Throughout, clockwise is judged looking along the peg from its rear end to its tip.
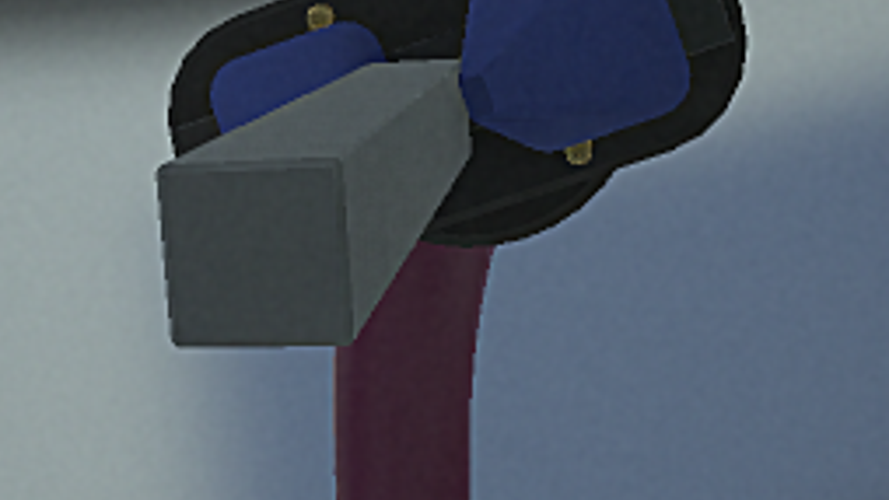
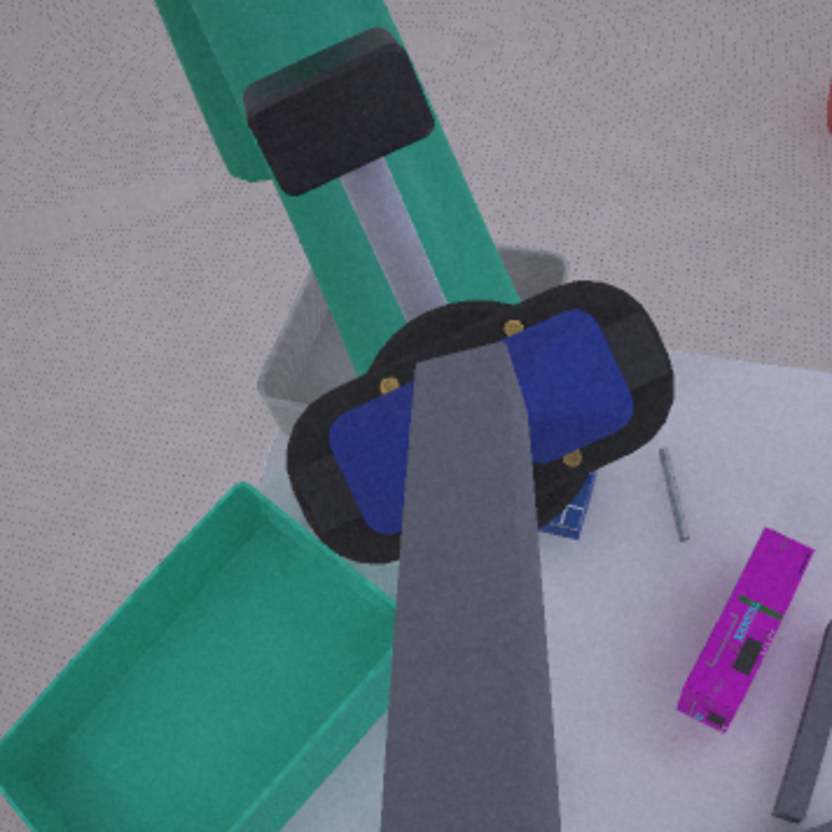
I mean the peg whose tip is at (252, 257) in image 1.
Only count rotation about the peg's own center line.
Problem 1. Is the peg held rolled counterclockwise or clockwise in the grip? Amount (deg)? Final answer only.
Counterclockwise, 16°
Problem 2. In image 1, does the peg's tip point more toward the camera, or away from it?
Toward
